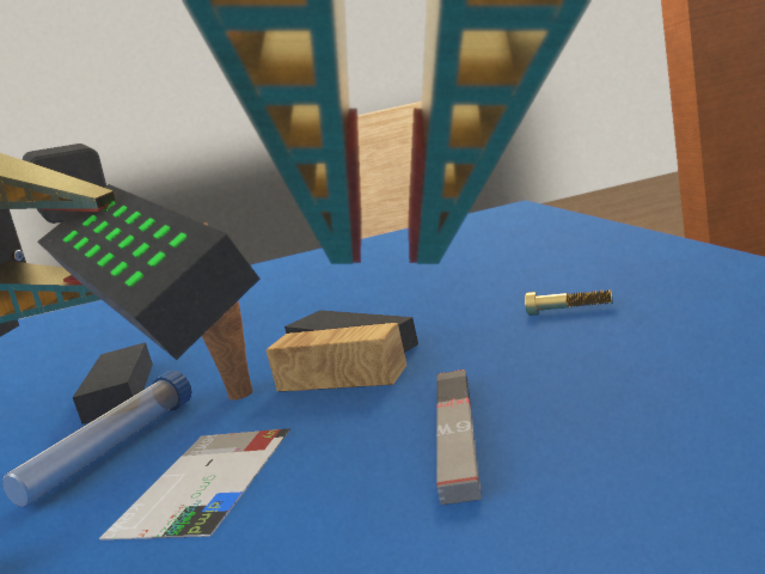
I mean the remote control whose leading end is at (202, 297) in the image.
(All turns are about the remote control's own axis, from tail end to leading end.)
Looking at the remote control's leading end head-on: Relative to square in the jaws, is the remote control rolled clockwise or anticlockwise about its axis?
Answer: Anticlockwise
